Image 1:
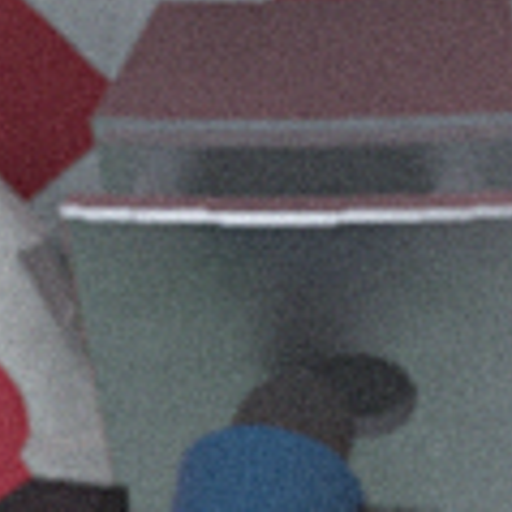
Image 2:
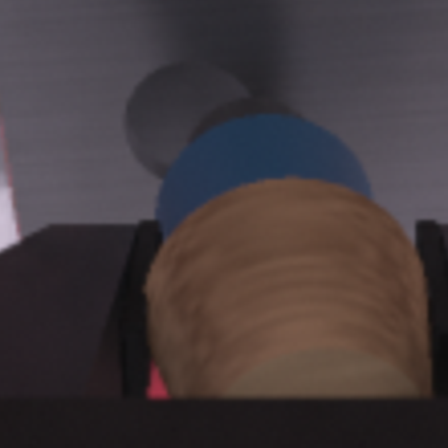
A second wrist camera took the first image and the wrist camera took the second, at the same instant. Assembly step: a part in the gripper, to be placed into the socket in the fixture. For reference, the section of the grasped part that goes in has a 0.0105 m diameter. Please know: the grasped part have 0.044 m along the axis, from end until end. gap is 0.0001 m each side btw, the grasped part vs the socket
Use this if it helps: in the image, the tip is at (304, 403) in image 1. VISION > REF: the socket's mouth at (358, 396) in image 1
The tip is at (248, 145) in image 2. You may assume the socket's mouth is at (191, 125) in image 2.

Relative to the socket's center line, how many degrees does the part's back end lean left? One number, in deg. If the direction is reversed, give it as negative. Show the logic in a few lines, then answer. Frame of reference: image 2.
Tip at (248, 145)
30 mm back along its center line: (290, 329)
If it were straight, that would be at (238, 327)
The difference has a component of 52.5 px right
At about 16.13 px/mm, that's 52.5 / 16.13 = 3.3 mm
Its back end leans asin(3.3 / 30) = 6° that way, so its tip points left
=> -6
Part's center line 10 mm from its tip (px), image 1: (279, 471)
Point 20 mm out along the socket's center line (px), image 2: (175, 232)
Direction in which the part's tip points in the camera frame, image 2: [-0.11, -0.45, 0.89]
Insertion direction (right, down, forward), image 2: [0.00, -0.45, 0.90]
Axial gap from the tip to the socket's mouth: 2.3 mm
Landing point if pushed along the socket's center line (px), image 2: (249, 134)
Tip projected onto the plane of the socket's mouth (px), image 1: (306, 387)
